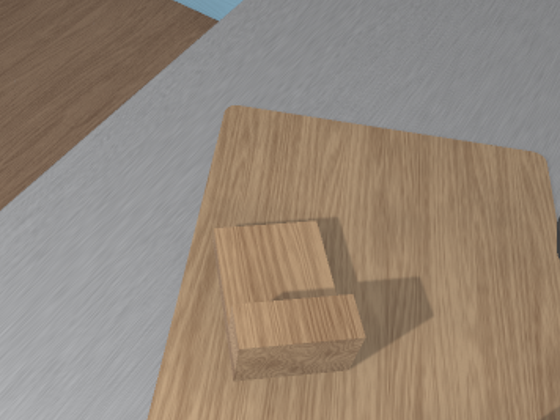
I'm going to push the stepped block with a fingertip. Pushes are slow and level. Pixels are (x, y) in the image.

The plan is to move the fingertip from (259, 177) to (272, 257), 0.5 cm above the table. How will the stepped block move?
It slides along with almost no turn.
